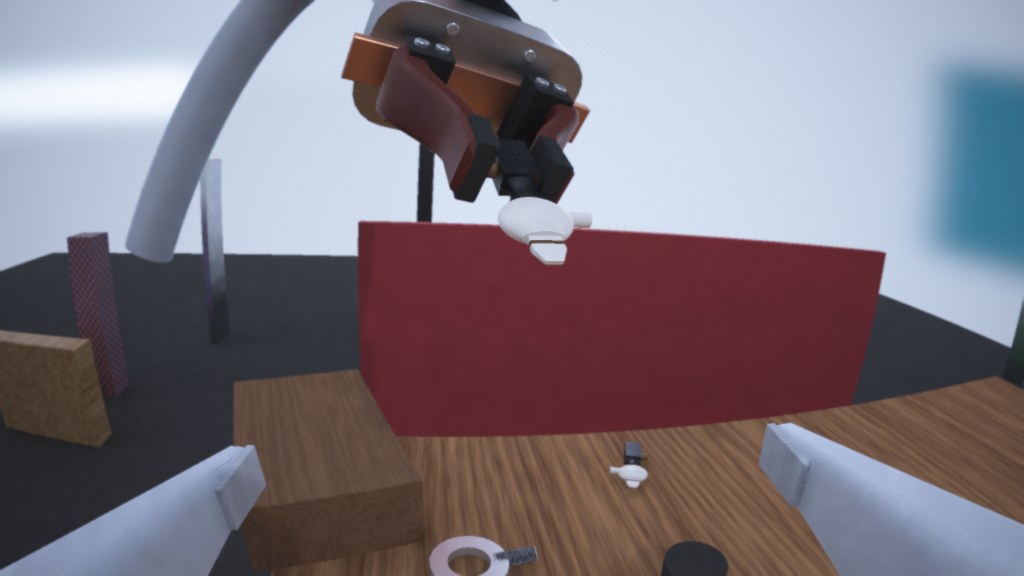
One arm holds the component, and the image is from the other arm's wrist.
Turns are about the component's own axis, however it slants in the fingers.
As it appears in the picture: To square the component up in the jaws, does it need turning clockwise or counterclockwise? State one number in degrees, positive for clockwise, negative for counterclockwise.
13
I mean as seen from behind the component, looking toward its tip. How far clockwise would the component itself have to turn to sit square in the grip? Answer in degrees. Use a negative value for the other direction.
-13
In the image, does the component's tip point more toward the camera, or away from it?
Toward
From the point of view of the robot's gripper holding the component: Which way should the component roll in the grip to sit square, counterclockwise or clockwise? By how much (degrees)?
13° counterclockwise
